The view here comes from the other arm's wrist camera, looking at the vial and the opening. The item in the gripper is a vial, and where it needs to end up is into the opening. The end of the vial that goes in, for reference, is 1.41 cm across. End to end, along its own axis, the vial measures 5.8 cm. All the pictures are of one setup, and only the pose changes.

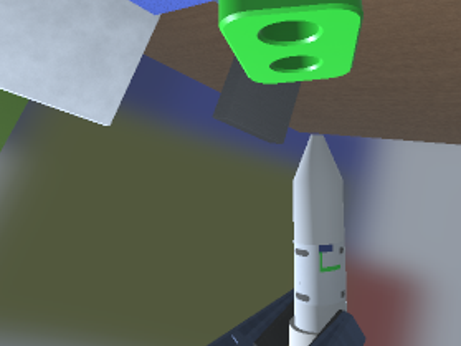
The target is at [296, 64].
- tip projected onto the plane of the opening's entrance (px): [310, 66]

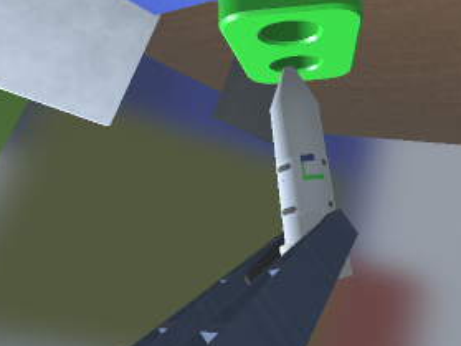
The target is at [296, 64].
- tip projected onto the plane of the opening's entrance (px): [288, 67]

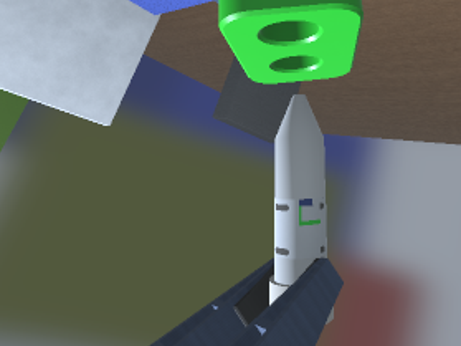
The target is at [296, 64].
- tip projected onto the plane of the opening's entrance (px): [296, 64]

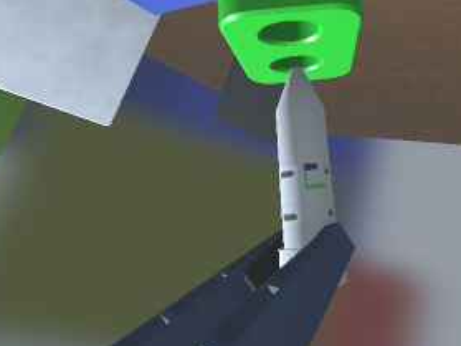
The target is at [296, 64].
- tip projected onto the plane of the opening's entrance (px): [296, 64]

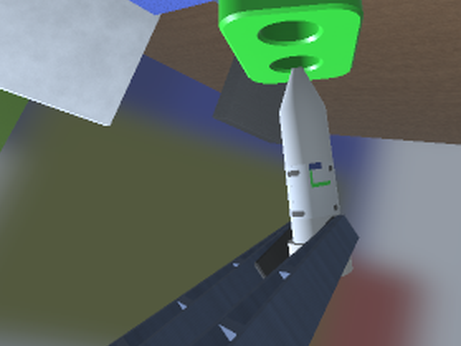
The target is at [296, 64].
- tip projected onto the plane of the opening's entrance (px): [297, 67]

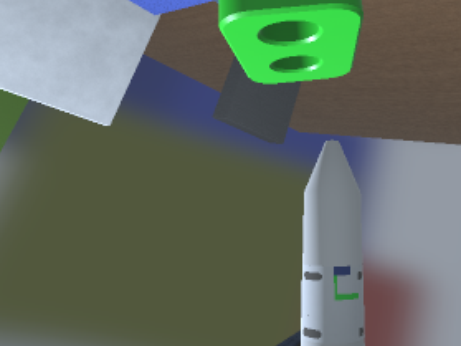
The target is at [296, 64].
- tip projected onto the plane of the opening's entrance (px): [322, 51]
